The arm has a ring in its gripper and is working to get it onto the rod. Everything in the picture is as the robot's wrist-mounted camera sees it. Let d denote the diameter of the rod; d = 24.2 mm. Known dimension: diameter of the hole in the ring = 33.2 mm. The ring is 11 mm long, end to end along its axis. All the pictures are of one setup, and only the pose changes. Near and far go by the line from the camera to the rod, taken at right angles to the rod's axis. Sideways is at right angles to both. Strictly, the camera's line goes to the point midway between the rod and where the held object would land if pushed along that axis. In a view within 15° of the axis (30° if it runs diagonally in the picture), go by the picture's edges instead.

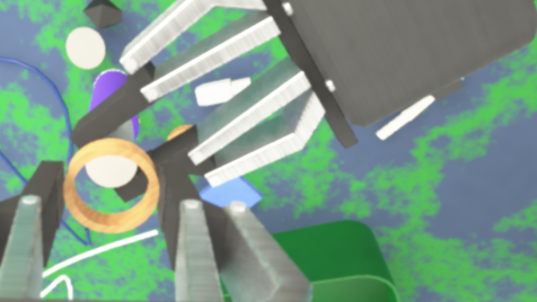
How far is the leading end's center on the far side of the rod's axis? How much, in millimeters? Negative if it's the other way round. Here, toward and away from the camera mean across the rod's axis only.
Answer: 3
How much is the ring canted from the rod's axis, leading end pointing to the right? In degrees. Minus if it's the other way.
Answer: 0
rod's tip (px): x=111, y=164

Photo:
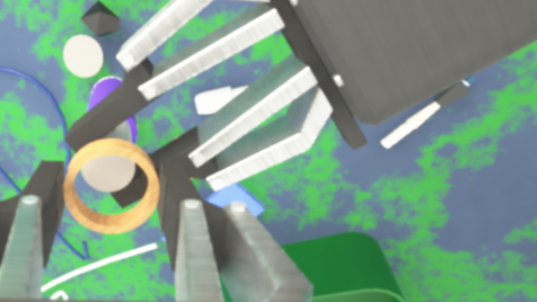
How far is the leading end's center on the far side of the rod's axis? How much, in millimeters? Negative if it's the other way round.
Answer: 6
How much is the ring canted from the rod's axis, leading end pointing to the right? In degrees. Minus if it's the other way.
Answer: -1
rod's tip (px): x=108, y=167

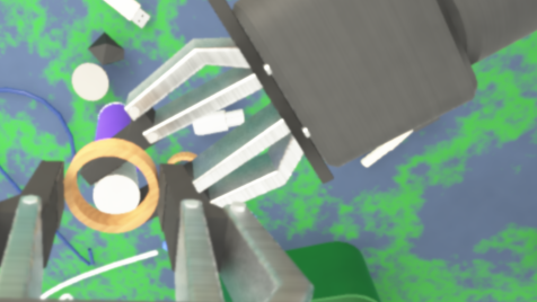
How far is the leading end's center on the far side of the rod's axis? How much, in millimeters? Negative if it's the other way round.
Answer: -21
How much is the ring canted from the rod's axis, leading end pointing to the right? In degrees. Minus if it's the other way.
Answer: 6
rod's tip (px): x=116, y=196

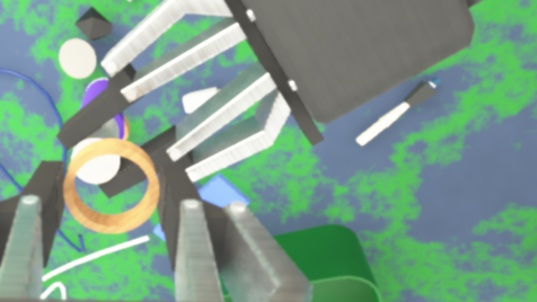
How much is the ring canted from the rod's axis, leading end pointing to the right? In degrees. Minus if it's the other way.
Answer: 0
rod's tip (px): x=95, y=161

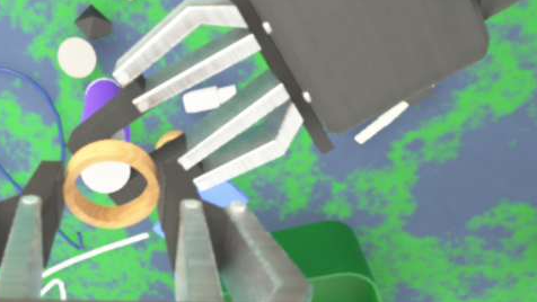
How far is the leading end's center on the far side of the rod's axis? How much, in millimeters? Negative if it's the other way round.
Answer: -6
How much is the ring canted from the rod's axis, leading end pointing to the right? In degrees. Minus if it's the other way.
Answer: 2
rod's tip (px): x=105, y=170

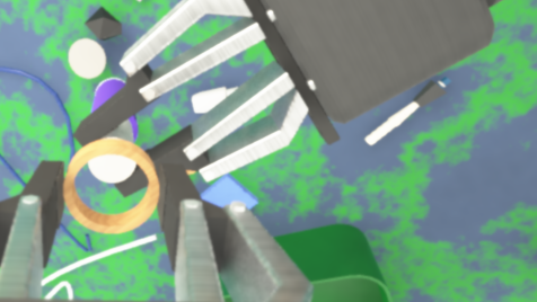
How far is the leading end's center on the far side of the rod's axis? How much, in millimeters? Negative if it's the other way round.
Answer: 0
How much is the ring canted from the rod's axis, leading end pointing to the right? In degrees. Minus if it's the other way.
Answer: 0
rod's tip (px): x=112, y=160

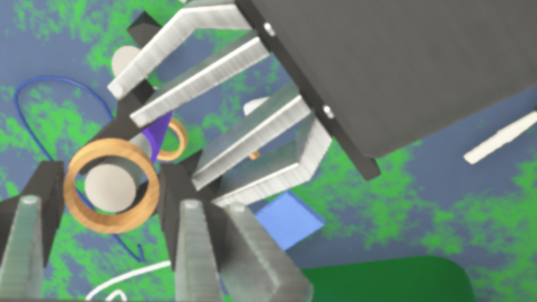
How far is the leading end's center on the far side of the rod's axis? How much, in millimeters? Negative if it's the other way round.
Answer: -7
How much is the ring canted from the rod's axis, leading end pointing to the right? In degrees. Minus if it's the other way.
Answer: -11
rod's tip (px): x=109, y=188

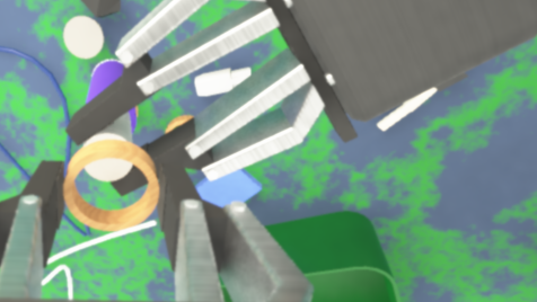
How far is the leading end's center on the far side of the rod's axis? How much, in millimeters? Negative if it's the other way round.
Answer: 5
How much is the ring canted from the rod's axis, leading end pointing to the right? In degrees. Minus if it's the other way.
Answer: 0
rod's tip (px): x=107, y=158
